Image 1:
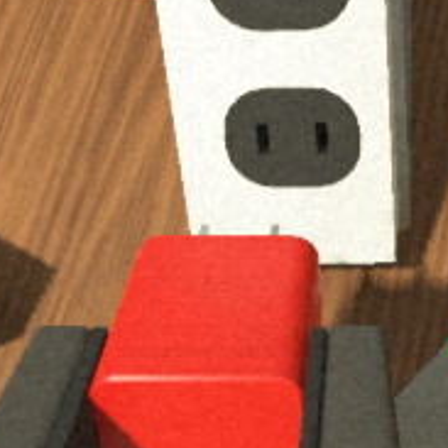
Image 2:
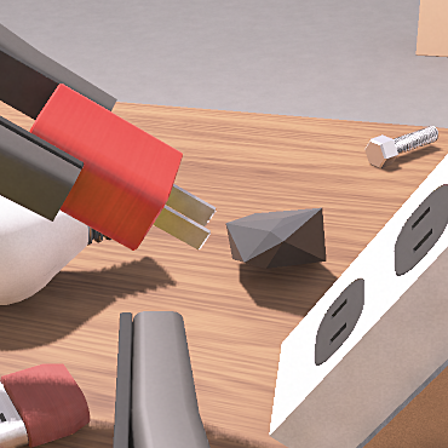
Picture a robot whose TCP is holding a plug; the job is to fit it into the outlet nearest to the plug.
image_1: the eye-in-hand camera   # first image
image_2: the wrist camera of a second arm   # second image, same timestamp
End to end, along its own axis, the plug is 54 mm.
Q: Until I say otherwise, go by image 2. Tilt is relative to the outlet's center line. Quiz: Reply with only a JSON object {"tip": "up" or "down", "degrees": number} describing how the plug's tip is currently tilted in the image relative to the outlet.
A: {"tip": "up", "degrees": 3}
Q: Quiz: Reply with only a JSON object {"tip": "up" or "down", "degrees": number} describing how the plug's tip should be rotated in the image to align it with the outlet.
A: {"tip": "down", "degrees": 3}
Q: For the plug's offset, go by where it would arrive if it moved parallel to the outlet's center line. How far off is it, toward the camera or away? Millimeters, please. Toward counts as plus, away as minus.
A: -3.6 mm
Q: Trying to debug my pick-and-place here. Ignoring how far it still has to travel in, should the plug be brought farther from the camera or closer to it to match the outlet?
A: Closer
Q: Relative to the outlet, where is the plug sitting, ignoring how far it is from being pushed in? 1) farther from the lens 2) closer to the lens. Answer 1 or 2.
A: 1
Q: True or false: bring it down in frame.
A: True
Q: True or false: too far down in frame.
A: False
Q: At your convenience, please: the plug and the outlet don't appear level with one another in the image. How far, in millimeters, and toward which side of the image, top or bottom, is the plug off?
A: Toward the top, 2.3 mm
